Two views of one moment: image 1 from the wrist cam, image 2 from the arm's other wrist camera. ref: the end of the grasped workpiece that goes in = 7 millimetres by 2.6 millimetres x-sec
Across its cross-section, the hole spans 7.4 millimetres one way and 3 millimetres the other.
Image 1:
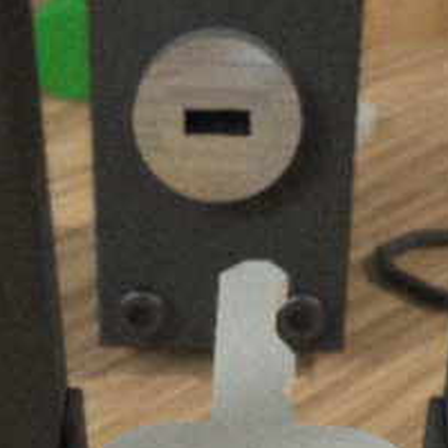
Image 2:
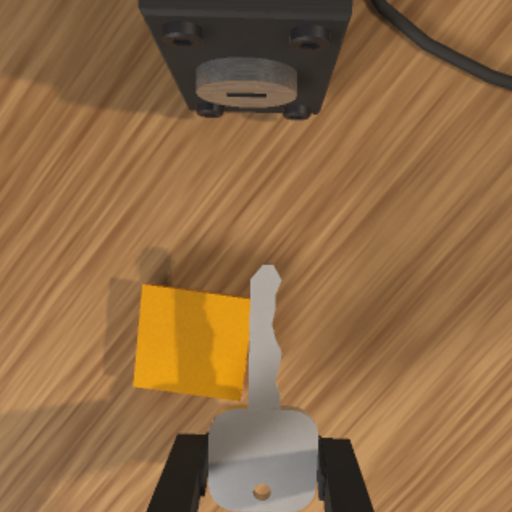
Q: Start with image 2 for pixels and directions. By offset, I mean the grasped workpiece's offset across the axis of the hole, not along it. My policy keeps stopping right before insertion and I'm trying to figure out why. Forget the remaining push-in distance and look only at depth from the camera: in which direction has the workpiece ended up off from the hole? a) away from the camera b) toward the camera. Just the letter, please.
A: a
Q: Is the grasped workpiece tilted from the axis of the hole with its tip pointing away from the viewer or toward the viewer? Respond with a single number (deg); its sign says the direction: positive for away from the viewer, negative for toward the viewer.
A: -2
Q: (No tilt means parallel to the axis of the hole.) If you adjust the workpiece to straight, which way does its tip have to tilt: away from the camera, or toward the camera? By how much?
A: Away from the camera, 2 degrees
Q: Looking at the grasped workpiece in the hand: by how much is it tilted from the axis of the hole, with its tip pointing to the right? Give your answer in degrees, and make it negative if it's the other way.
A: 0
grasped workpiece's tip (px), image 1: (257, 273)
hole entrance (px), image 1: (217, 122)
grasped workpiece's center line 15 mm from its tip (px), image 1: (256, 350)
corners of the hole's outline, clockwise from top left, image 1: (183, 107), (251, 109), (250, 136), (183, 135)
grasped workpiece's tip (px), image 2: (268, 264)
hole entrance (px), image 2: (246, 95)
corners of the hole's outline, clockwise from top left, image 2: (225, 92), (266, 93), (266, 97), (227, 96)
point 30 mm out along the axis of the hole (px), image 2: (243, 263)
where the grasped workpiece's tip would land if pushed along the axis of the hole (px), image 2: (272, 101)
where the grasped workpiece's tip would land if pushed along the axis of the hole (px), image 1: (260, 162)
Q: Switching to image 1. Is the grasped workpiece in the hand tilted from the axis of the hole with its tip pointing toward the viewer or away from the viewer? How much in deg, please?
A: 2 degrees toward
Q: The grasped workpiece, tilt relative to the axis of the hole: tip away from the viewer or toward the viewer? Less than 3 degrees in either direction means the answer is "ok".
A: ok
